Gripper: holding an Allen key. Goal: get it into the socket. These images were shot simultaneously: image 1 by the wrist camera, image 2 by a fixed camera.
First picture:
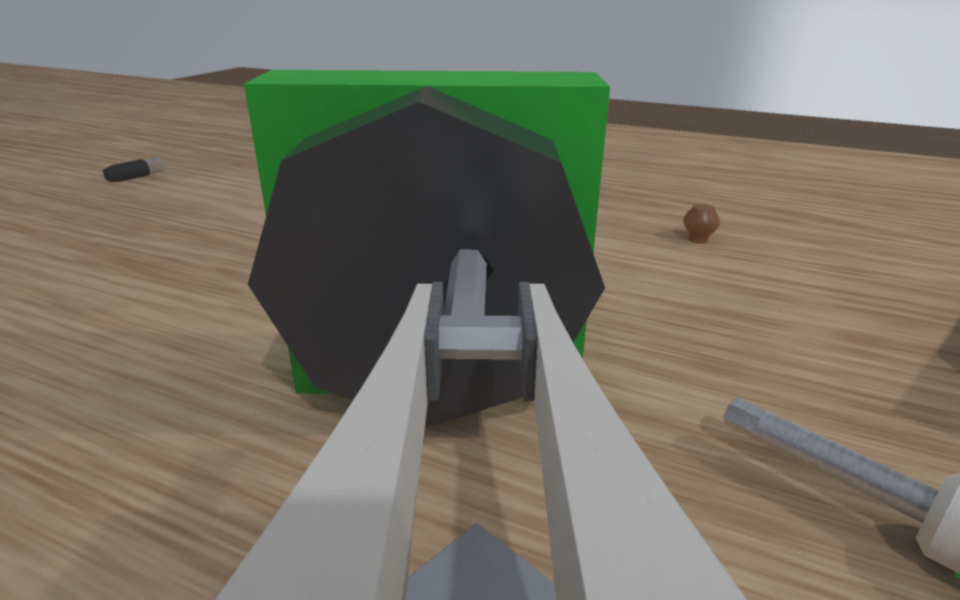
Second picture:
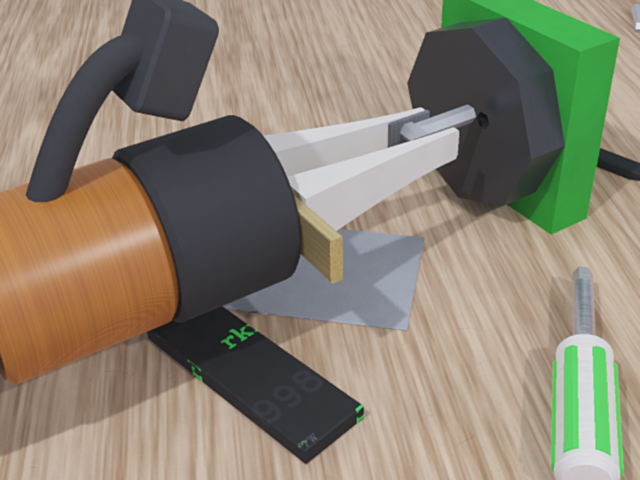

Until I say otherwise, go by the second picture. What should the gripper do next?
Move the Allen key 0.56 cm down in the image and 0.18 cm away from the camera. Then guide it straight in.
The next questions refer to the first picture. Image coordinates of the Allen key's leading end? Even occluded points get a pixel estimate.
(468, 262)
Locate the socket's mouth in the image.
(476, 270)
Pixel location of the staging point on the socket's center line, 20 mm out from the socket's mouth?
(475, 305)
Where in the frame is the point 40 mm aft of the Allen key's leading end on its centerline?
(460, 347)
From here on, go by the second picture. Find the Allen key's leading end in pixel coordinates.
(470, 113)
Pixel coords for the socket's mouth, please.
(483, 120)
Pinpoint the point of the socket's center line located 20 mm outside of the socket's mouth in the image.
(452, 131)
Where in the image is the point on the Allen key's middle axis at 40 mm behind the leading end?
(406, 136)
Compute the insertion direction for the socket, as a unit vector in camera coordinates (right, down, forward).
[0.85, -0.34, 0.42]
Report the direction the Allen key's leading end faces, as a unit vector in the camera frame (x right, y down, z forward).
[0.85, -0.34, 0.39]
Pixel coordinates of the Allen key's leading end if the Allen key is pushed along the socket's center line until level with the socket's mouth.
(481, 109)
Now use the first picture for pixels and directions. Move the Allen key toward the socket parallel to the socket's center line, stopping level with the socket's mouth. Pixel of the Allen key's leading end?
(469, 251)
